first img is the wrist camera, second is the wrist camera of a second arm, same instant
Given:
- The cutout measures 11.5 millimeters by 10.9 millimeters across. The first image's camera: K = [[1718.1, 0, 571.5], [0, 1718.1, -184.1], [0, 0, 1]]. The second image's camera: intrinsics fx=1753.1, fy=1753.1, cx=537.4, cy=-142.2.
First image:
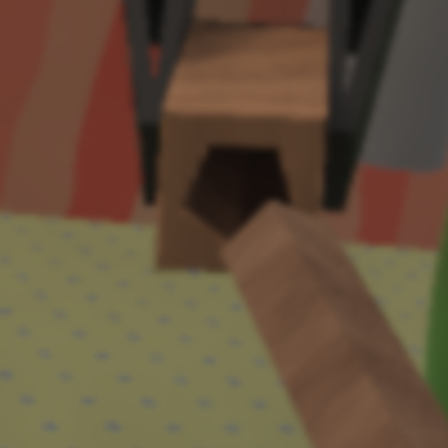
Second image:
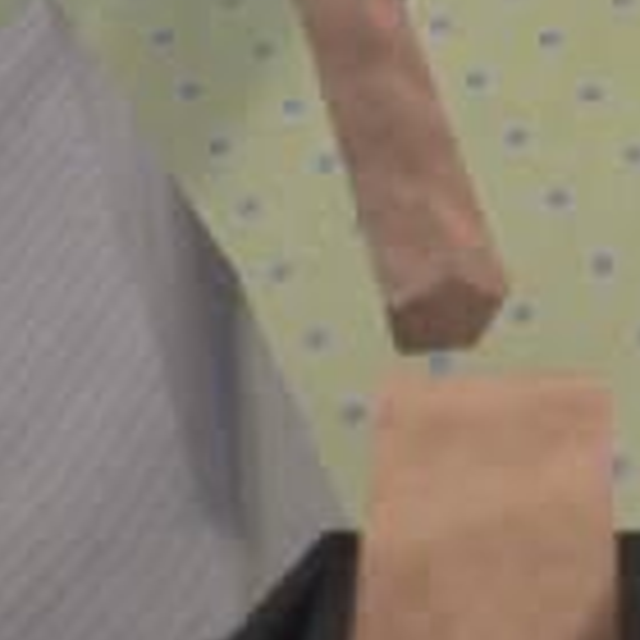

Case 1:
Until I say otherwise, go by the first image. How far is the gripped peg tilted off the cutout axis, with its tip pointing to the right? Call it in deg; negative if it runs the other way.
-17
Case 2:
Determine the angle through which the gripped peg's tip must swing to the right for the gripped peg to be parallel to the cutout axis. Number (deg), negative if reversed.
17
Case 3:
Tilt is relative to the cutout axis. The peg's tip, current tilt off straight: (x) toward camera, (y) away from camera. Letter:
x
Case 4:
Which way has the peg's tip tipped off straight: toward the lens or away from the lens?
Toward the lens, by 6°.
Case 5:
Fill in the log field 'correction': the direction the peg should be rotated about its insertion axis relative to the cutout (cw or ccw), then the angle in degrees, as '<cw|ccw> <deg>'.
ccw 25
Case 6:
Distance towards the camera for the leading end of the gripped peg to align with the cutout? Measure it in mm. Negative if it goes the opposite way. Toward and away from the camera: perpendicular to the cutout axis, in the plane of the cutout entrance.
1.2
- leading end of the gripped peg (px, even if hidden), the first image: (275,248)
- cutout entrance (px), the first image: (240,193)
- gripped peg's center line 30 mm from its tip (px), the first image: (364,416)
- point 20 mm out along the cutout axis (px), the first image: (228,264)
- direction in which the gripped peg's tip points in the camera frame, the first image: [-0.40, -0.24, 0.89]
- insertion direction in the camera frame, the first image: [-0.14, -0.11, 0.98]
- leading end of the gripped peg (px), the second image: (447,317)
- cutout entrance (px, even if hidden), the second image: (494,436)
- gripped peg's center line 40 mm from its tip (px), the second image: (350,23)
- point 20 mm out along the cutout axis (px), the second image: (498,224)
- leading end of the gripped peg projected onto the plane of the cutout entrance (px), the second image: (440,447)
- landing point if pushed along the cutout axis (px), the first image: (278,208)
